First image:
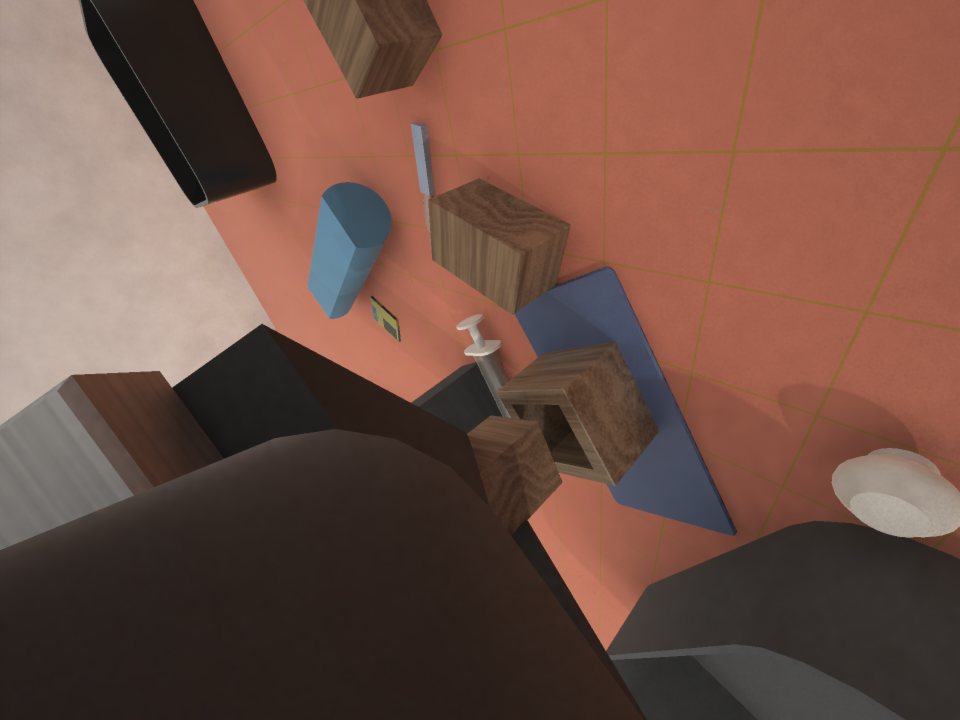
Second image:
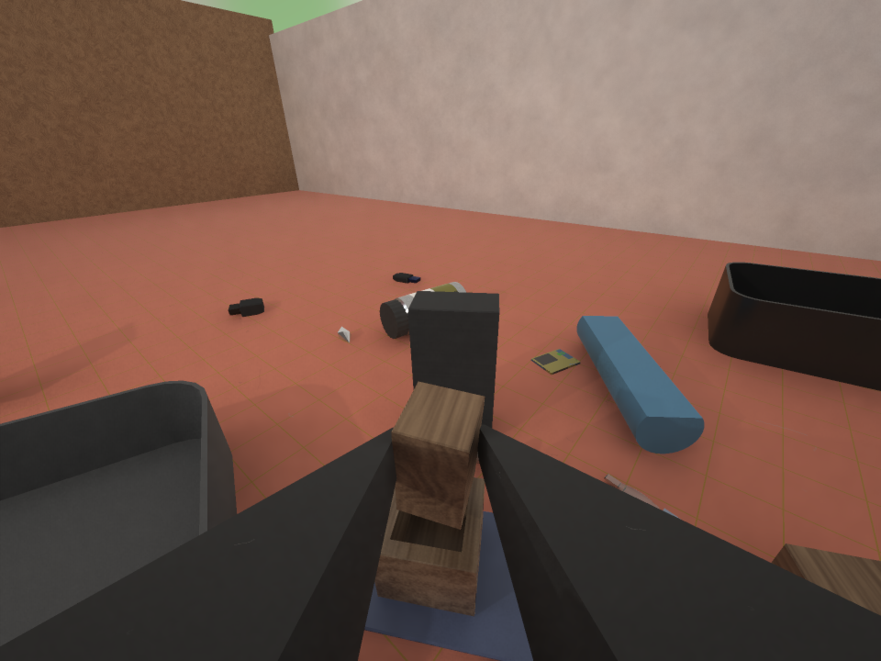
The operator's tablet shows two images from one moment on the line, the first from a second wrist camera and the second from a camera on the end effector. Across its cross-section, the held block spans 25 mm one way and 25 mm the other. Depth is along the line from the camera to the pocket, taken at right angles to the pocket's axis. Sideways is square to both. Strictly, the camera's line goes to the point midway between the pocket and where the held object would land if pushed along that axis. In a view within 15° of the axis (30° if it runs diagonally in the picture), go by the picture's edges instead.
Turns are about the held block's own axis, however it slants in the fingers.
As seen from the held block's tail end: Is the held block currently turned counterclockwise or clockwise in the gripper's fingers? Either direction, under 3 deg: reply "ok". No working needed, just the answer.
Clockwise
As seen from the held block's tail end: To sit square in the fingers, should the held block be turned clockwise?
No
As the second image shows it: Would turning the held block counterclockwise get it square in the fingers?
Yes
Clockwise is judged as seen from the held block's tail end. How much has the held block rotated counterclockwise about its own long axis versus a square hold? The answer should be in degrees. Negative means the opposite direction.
-18
